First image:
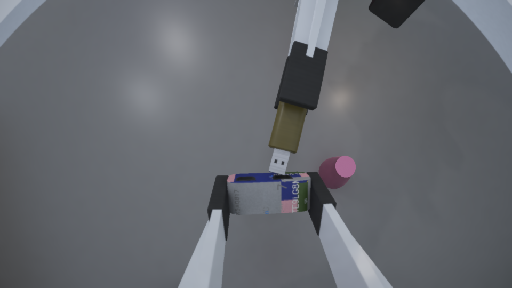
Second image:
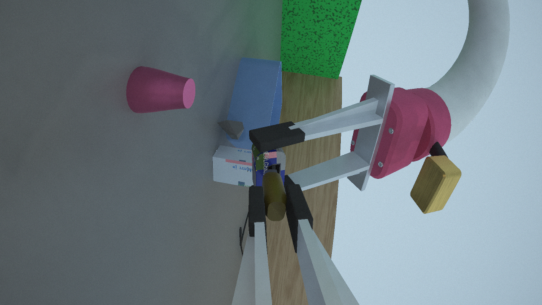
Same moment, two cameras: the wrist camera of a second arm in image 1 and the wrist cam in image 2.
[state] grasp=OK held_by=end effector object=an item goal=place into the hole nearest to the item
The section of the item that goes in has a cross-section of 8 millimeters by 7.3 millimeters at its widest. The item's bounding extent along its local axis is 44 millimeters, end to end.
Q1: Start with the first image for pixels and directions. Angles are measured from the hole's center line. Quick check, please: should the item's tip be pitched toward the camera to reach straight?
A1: No
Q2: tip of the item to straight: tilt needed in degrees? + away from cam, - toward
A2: +11°
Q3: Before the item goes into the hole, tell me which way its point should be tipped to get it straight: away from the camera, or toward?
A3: Away
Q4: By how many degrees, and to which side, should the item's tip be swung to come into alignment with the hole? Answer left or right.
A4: 15 degrees, right
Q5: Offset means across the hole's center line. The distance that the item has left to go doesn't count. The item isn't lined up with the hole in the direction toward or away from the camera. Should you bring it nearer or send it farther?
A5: Nearer
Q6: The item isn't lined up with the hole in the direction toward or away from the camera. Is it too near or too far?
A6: Too far
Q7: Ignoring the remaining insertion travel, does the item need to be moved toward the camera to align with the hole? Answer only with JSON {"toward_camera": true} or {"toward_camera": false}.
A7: {"toward_camera": true}
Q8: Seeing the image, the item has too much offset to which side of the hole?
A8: The left
